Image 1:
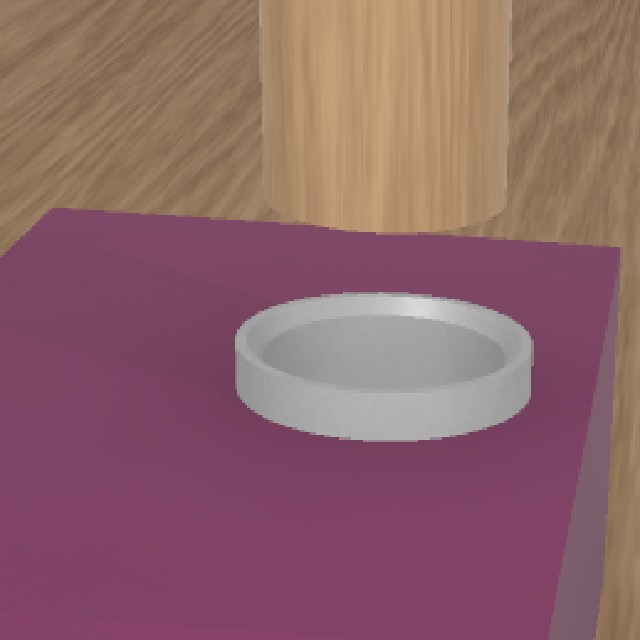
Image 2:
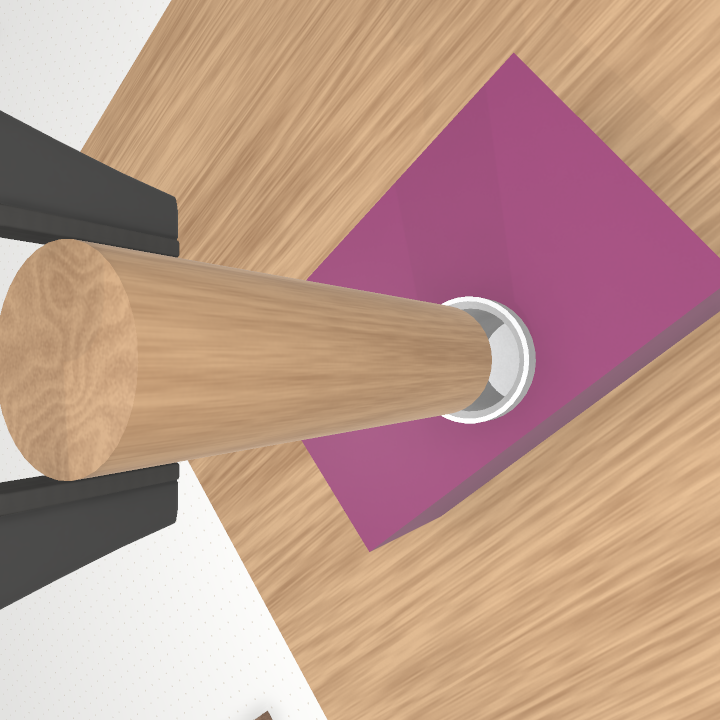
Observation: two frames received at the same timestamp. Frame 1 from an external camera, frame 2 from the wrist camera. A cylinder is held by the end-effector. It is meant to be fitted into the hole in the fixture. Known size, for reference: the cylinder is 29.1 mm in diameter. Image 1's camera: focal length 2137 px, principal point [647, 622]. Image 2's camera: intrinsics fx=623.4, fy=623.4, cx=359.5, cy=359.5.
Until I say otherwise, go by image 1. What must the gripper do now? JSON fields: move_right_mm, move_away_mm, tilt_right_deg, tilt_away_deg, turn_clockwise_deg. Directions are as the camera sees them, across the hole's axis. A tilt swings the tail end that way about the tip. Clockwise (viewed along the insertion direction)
{"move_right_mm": 0.0, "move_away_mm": 0.0, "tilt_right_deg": 0, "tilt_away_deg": 0, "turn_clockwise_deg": 0}

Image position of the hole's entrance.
[385, 339]

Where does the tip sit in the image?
[385, 197]

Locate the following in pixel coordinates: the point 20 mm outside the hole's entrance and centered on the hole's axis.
[385, 182]

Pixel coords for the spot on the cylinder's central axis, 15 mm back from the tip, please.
[386, 73]

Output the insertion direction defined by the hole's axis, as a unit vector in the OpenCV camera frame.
[-0.06, 0.89, 0.45]

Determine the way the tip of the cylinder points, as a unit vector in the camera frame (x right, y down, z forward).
[-0.06, 0.89, 0.45]

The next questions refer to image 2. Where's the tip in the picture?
[439, 359]

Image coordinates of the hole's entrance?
[466, 359]

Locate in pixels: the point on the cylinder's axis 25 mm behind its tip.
[394, 359]

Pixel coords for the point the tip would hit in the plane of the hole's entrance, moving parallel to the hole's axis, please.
[466, 359]

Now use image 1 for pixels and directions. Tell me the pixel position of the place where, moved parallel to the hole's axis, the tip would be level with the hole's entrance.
[385, 339]
